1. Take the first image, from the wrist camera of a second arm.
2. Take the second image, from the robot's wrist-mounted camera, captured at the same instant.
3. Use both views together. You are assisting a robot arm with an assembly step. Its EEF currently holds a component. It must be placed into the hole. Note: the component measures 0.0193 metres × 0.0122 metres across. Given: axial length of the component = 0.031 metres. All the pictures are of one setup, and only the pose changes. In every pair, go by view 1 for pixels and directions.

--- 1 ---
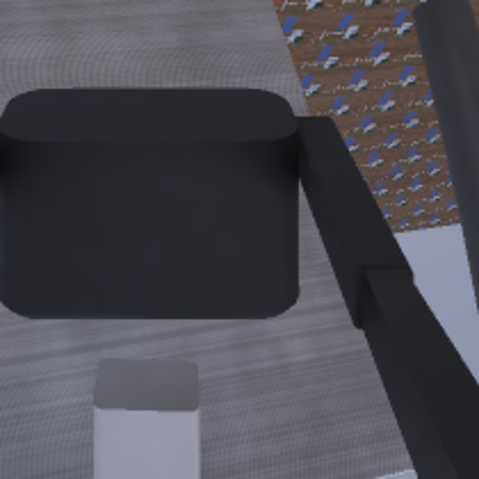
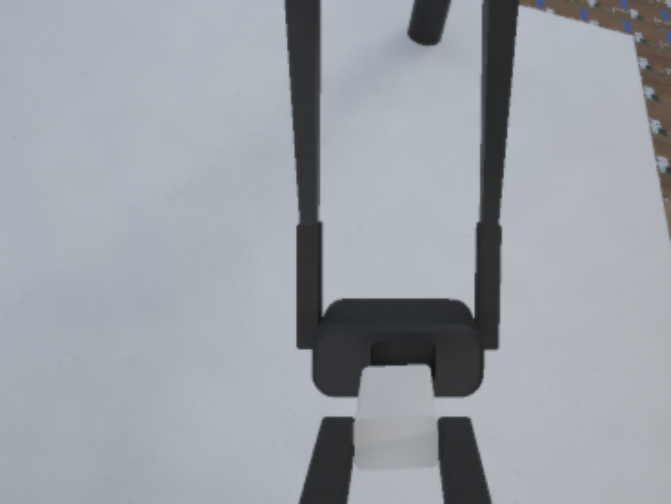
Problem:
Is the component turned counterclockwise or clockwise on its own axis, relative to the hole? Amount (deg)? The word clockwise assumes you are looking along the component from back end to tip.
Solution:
Counterclockwise, 3°

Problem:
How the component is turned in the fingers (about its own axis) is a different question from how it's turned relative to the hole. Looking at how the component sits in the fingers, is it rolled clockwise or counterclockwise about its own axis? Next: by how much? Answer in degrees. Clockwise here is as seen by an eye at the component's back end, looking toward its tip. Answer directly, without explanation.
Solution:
Counterclockwise, 3°

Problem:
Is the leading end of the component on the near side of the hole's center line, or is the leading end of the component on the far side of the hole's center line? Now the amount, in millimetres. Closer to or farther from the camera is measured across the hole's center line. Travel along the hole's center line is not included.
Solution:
Near side, 0.1 mm
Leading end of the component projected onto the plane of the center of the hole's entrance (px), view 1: (146, 283)

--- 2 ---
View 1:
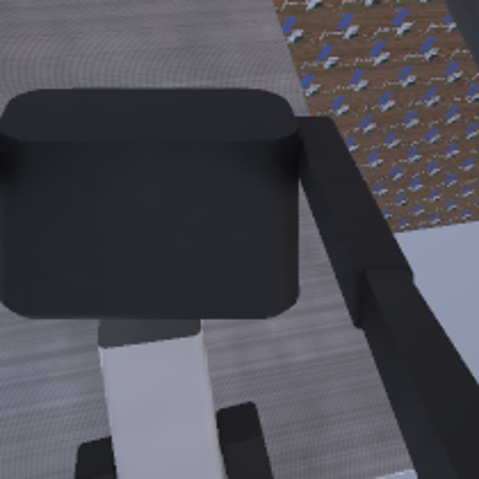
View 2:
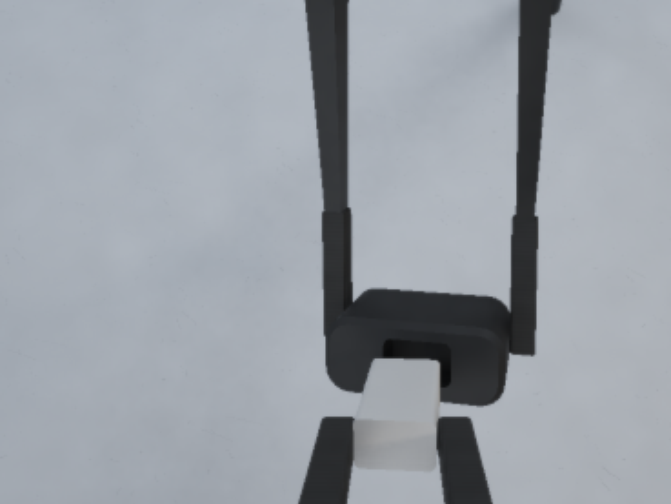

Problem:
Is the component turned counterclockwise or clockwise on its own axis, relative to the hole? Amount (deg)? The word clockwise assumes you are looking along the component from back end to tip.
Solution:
0°

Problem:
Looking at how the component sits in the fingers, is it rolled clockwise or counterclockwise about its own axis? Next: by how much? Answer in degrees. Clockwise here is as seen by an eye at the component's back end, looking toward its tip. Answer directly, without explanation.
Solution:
Counterclockwise, 1°

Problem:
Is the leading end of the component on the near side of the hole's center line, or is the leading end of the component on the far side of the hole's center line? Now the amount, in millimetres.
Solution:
Far side, 1.7 mm
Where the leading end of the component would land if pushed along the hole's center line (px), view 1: (149, 277)

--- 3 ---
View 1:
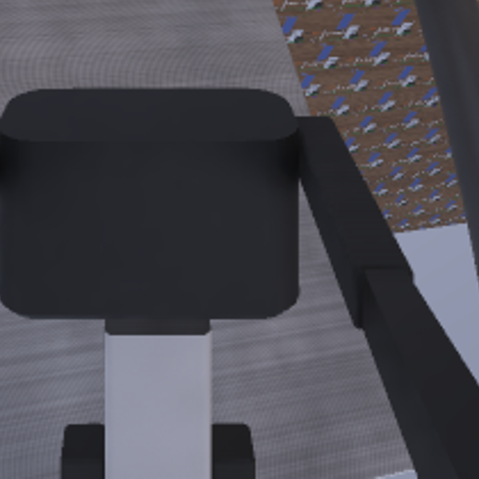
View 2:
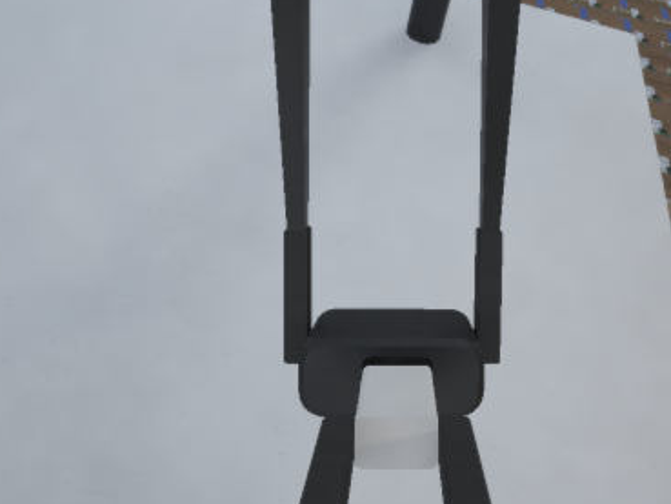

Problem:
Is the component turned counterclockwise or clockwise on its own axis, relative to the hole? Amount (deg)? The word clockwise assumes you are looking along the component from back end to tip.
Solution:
0°

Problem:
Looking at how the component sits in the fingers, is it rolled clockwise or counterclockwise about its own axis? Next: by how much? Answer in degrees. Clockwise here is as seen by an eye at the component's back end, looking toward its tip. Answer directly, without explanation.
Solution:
0°

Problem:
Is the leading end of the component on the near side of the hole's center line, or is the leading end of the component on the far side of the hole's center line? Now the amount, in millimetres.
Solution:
0.0 mm
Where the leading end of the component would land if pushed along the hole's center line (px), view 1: (157, 283)
